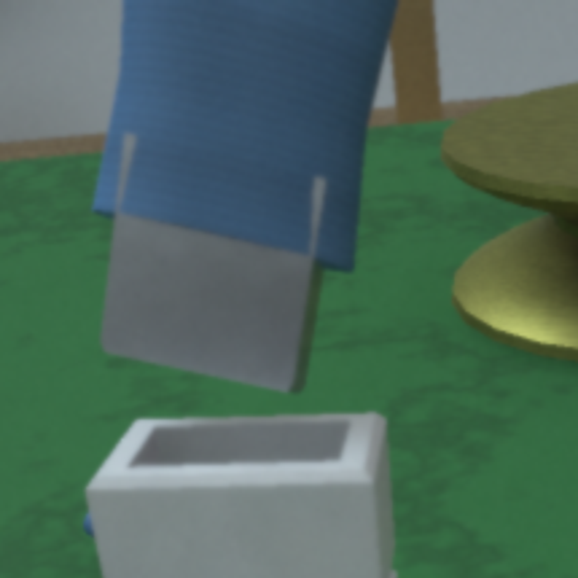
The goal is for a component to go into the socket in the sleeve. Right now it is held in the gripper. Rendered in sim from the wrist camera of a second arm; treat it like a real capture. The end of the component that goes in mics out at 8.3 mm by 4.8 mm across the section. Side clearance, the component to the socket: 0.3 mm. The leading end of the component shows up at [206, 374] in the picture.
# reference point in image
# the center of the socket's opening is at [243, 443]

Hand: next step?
Swing the component's back end 16.7° to the left and 14.4° toward the viewer, pivoting on its tip. Move the component 1.2 mm to the right and 3.7 mm toward the viewer. Then push it straight in.
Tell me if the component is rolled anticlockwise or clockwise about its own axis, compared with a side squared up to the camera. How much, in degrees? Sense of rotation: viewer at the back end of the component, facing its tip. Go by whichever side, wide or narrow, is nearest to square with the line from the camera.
Clockwise, 10.6°
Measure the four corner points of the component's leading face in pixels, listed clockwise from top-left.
[104, 352], [130, 357], [299, 394], [287, 392]
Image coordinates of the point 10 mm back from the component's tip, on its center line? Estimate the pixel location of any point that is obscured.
[240, 129]
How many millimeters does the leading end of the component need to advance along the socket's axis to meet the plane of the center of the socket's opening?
2.0 mm
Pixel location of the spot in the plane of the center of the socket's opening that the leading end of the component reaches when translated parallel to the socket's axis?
[212, 420]
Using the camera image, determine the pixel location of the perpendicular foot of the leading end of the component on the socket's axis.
[237, 395]
